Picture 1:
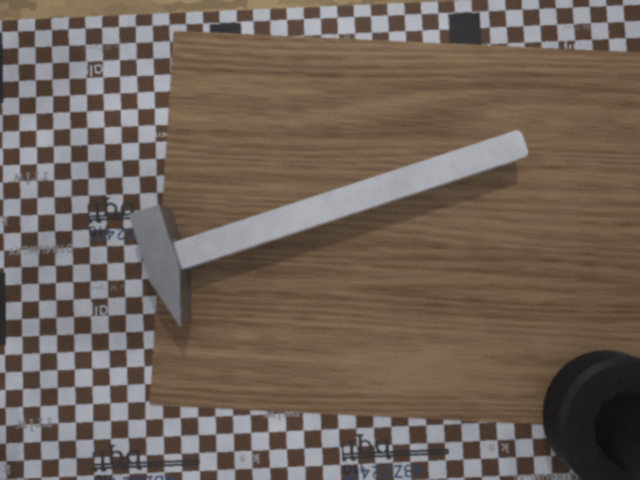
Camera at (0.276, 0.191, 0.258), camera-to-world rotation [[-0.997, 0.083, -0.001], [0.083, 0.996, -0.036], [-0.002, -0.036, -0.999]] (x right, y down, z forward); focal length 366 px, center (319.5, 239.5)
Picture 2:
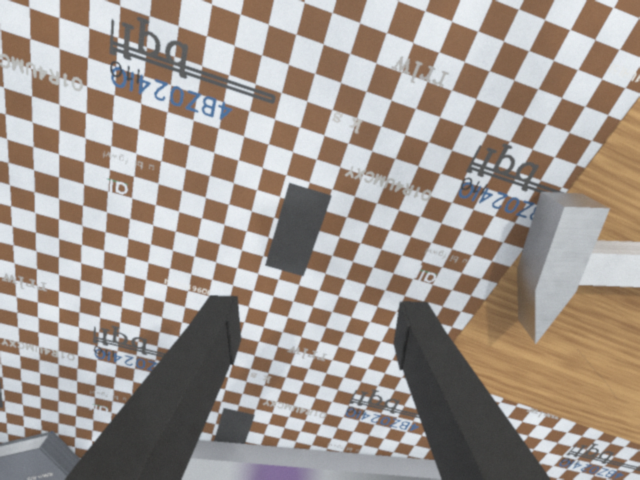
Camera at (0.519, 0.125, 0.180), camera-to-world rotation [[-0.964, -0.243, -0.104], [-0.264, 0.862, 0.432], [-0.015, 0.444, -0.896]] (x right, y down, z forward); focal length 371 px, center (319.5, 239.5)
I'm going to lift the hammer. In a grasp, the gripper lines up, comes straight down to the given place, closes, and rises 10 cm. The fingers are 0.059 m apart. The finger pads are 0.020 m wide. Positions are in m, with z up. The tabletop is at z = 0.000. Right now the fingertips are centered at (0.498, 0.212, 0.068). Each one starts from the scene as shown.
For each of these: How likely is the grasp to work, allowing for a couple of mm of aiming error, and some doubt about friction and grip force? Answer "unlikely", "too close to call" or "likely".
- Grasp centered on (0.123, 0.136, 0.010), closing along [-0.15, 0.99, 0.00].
unlikely
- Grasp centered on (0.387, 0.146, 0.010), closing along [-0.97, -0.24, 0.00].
likely
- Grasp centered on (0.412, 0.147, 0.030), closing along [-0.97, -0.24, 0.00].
unlikely
